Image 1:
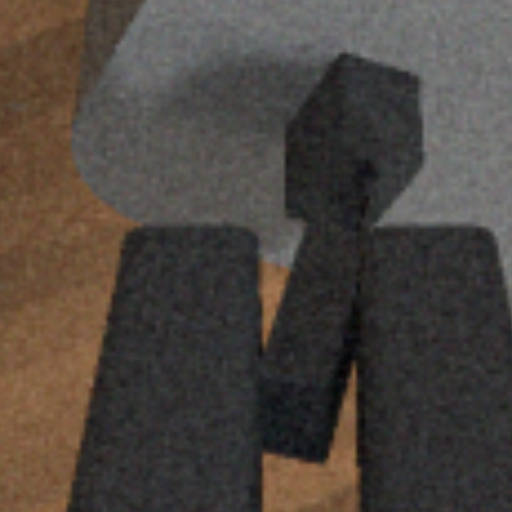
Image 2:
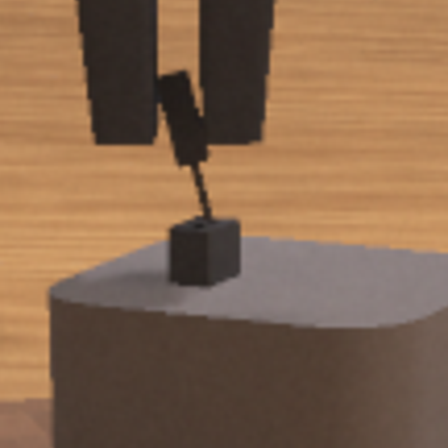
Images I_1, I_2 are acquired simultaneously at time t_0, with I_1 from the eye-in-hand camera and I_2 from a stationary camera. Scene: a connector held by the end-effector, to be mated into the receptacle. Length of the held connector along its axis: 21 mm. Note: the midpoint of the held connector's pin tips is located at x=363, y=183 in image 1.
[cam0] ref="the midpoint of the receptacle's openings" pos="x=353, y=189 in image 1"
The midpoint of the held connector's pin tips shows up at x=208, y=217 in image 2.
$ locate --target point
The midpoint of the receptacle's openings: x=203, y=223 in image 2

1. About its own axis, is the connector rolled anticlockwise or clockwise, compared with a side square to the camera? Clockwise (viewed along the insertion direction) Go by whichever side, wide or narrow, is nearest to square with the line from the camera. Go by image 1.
anticlockwise
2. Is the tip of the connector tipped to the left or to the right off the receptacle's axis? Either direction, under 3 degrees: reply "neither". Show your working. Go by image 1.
Tip at x=363, y=183
20 mm back along its center line: x=295, y=408
If it were straight, that would be at x=371, y=439
The difference has a component of 74.4 px to the left
At about 15.88 px/mm, that's 74.4 / 15.88 = 4.7 mm
Its rear end leans asin(4.7 / 20) = 14° that way, so its tip points to the right
So: right
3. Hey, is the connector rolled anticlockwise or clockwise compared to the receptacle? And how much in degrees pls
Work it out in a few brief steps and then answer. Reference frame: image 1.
Across its tip, its midline runs from x=356, y=182 to x=370, y=184
Matched to the receptacle, that would run from x=357, y=180 to x=370, y=186
So it's rolled about 26° anticlockwise
So: anticlockwise, 26 degrees
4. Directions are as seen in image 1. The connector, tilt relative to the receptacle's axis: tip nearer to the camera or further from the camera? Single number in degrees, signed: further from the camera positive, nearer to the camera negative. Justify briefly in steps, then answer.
If it were straight, the connector would be seen about 53° from end-on
It's seen about 46° from end-on
Its rear end leans 53 - 46 = 7° nearer to the camera, so its tip points further from the camera
So: 7
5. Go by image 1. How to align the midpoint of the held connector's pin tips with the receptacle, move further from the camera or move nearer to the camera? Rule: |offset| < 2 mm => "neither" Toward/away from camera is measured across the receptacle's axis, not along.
neither
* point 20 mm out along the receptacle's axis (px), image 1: x=359, y=443
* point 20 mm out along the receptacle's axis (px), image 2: x=201, y=83
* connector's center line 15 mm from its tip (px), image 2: x=181, y=114
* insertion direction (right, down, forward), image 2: [0.01, 0.96, 0.28]
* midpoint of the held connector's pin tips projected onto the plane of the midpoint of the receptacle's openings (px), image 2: x=208, y=221
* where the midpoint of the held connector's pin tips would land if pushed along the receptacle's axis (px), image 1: x=363, y=177
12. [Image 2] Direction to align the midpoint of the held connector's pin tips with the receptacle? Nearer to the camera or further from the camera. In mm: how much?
nearer, 1.4 mm
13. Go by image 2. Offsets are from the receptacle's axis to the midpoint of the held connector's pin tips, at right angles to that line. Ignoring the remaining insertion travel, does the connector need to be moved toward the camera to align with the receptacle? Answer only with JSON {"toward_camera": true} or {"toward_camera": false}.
{"toward_camera": true}
